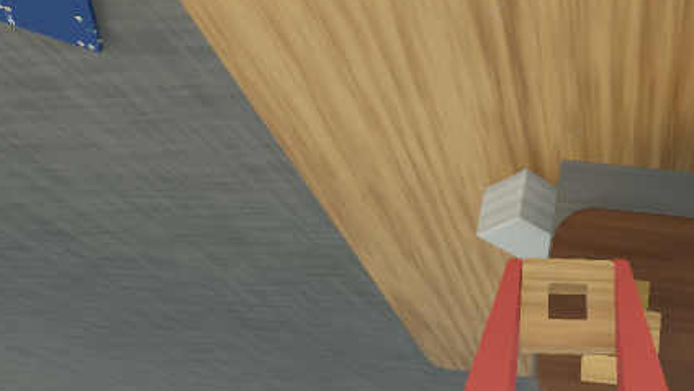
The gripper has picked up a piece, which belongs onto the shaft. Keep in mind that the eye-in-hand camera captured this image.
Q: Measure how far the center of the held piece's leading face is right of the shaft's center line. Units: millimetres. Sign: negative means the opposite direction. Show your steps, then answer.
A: Leading end at [566, 311], shaft at [631, 295]
Gap along the axis ≈ 3.8 mm
Pushed straight on, it lands at [566, 319]
Its miss has a component of 61.6 px left
Scale that way ≈ 5.42 px/mm
Offset = 61.6 / 5.42 = 11.4 mm
=> -11.4

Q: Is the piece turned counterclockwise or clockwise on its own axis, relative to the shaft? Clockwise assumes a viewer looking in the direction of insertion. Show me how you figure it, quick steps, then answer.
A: Across its leading end, its midline runs from [521, 310] to [612, 313]
Matched to the shaft, that would run from [521, 306] to [611, 317]
So it's rolled about 6° counterclockwise
=> Counterclockwise

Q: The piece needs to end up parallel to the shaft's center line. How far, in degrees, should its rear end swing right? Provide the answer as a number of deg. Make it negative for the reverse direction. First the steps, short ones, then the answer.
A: Leading end at [566, 311]
10 mm back along its center line: [569, 289]
If it were straight, that would be at [566, 288]
The difference has a component of 2.9 px right
At about 6.0 px/mm, that's 2.9 / 6.0 = 0.5 mm
Its rear end leans asin(0.5 / 10) = 3° that way, so its leading end points left
=> -3

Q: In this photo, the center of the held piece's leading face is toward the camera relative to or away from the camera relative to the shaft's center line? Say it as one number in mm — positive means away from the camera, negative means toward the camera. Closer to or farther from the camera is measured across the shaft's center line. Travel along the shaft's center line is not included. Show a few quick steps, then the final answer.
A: Leading end at [566, 311], shaft at [631, 295]
Gap along the axis ≈ 3.8 mm
Pushed straight on, it lands at [566, 319]
Its miss has a component of 31.4 px toward the camera
Scale that way ≈ 4.98 px/mm
Offset = 31.4 / 4.98 = 6.3 mm
=> -6.3
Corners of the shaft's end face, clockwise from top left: [615, 278], [649, 281], [647, 313], [612, 309]
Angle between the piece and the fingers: 66°
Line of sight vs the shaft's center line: 24°
